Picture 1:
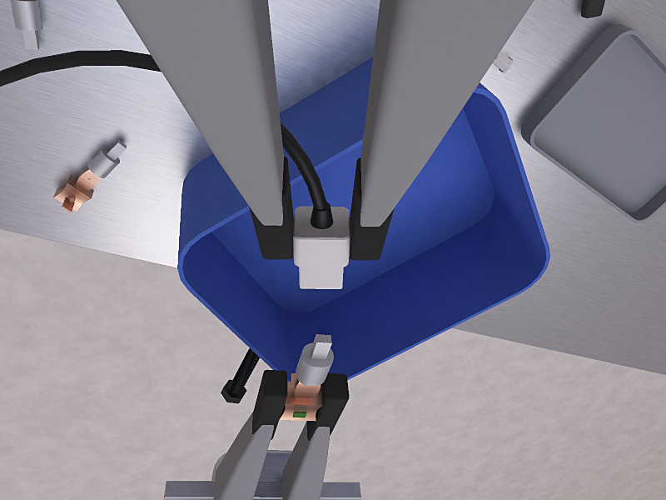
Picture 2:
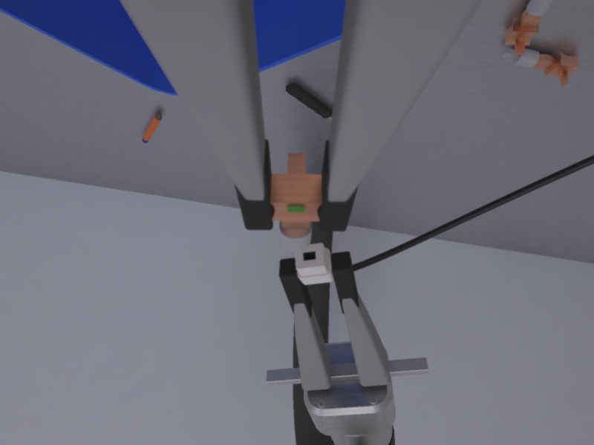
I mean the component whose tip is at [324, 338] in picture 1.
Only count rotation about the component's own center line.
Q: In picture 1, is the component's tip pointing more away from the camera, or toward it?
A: toward
